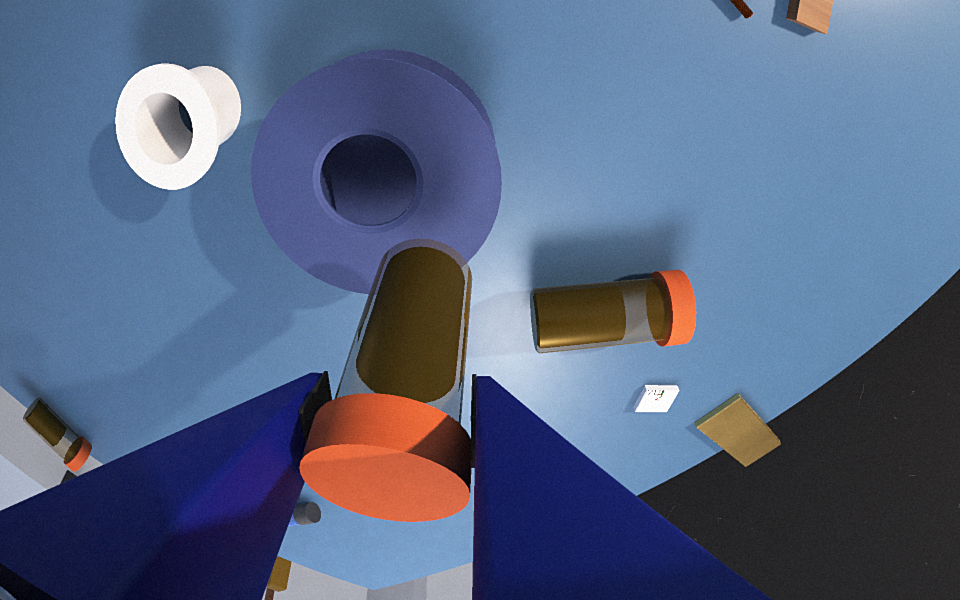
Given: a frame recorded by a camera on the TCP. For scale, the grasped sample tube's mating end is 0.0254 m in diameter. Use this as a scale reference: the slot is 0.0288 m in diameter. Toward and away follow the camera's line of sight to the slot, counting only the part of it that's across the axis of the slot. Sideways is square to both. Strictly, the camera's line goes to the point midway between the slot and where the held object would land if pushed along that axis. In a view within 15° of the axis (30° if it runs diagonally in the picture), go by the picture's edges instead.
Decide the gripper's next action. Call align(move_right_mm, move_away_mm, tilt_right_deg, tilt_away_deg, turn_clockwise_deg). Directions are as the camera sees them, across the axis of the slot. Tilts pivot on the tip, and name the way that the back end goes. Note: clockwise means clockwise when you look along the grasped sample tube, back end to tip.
align(-23.0, -12.7, 2, -4, 0)

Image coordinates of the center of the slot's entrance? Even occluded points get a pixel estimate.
[366, 183]

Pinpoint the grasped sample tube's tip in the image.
[425, 276]

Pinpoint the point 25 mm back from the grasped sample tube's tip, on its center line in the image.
[411, 343]

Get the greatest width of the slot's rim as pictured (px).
98

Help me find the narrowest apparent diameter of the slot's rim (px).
90

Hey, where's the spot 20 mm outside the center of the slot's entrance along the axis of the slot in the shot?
[351, 213]

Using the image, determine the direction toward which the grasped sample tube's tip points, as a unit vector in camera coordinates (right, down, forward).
[0.04, -0.64, 0.77]

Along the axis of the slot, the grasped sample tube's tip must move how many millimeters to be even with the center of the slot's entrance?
19 mm

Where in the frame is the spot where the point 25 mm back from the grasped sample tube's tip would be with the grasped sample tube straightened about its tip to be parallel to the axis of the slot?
[417, 338]

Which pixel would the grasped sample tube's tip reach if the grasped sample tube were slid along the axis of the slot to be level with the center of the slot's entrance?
[430, 241]
